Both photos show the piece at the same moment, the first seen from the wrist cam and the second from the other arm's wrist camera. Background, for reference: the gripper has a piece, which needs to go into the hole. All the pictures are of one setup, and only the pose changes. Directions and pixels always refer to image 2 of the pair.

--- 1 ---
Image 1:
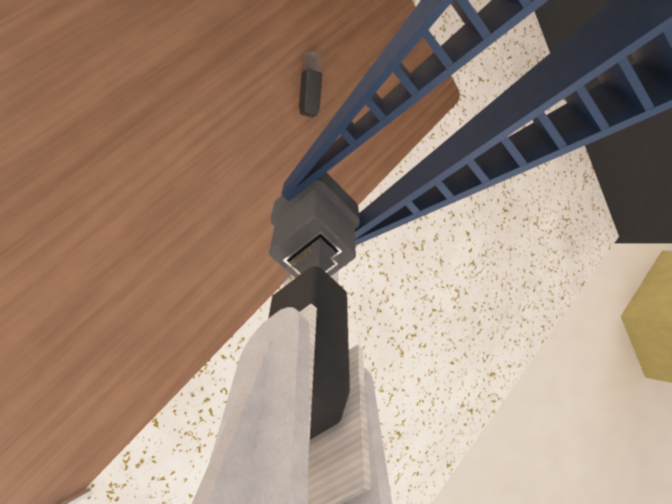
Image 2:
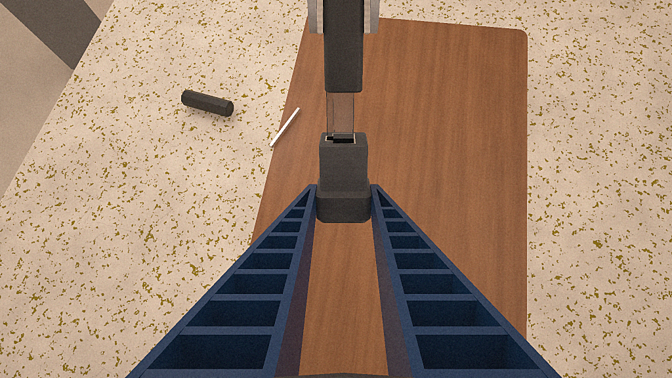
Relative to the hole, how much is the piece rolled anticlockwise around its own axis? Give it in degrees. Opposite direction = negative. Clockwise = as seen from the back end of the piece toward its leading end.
0
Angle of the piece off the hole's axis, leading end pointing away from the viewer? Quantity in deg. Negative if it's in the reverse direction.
0
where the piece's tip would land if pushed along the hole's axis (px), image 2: (343, 138)

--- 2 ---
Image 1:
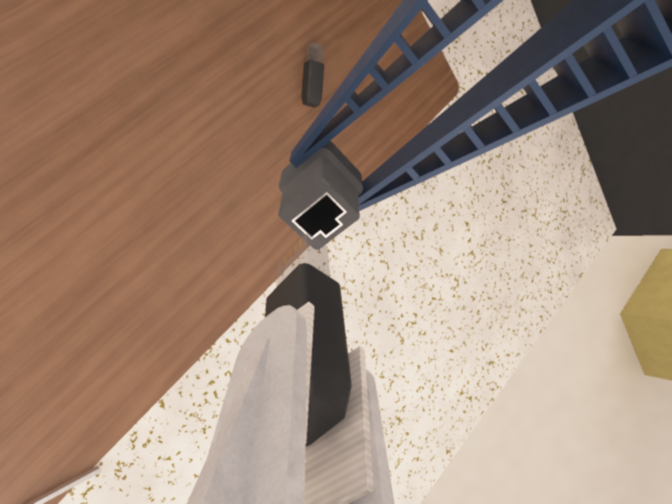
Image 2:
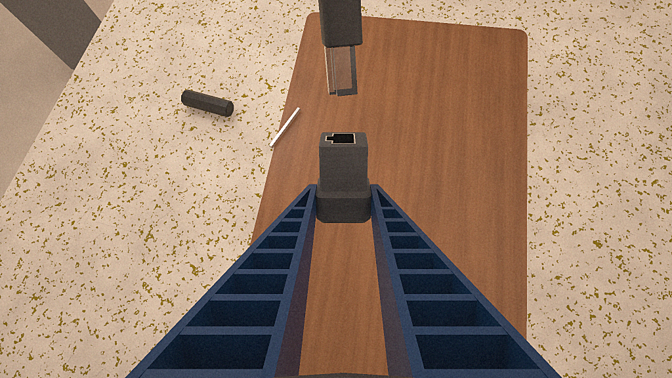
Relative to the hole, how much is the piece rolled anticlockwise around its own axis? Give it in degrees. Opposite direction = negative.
8
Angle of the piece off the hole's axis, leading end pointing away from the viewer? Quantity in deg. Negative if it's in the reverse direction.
1
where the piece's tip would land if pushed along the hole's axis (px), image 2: (345, 134)
